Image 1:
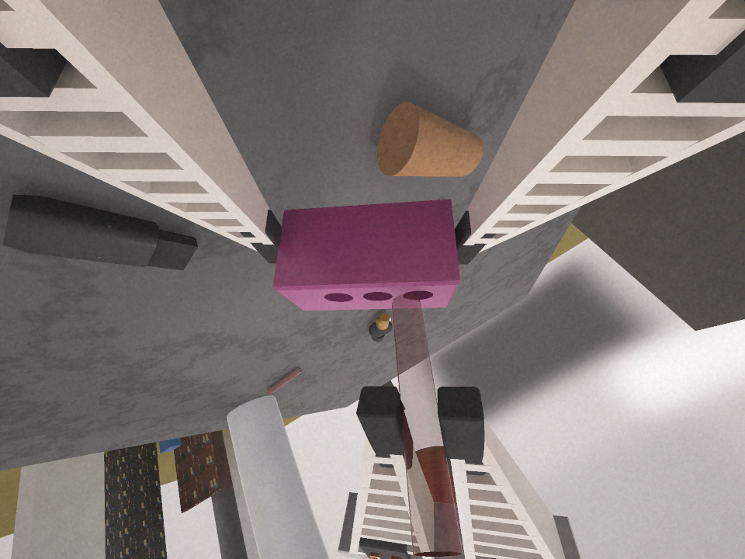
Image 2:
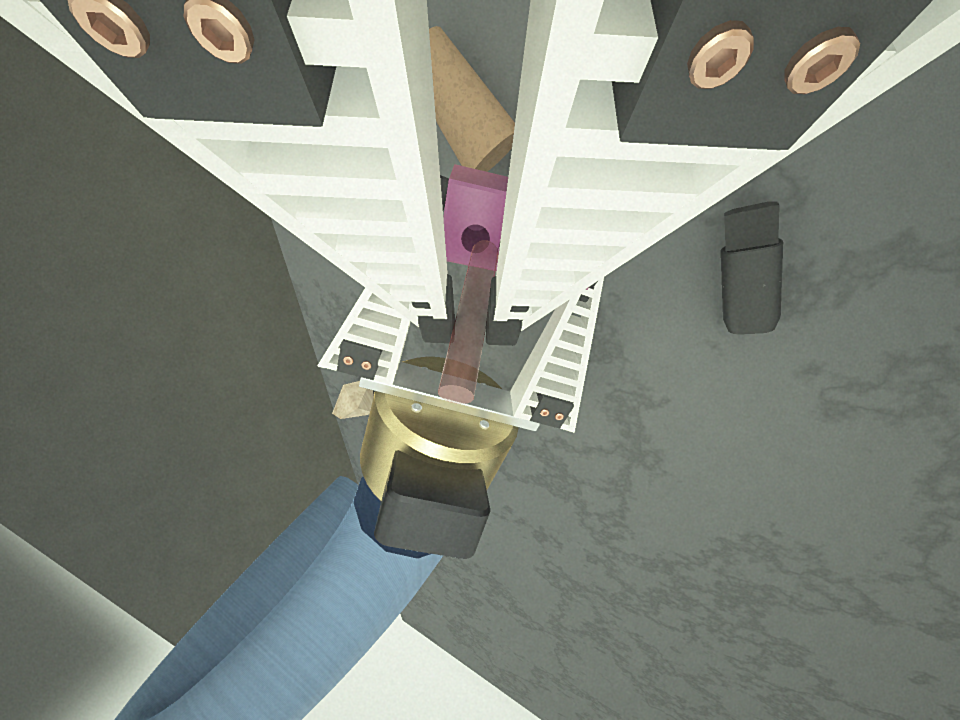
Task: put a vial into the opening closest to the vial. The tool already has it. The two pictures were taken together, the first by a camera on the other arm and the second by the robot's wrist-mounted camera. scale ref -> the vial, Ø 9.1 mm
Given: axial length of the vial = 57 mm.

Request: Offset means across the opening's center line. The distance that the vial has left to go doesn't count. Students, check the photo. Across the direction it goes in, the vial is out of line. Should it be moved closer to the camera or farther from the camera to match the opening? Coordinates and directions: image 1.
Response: Farther
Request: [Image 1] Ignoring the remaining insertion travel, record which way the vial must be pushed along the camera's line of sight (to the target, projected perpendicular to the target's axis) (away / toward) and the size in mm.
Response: Away, 2.4 mm
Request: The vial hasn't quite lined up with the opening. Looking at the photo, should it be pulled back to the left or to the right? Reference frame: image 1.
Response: It should be pulled back to the right.
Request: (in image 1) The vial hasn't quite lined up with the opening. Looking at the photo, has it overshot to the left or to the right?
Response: It has overshot to the left.
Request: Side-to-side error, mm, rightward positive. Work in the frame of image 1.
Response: -4.0 mm
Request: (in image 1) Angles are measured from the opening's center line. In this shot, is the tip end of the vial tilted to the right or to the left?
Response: It's tilted to the left.
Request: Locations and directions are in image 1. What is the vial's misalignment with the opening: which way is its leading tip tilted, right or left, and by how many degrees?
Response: Left, 5 degrees
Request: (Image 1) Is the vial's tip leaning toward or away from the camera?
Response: It's leaning away from the camera.
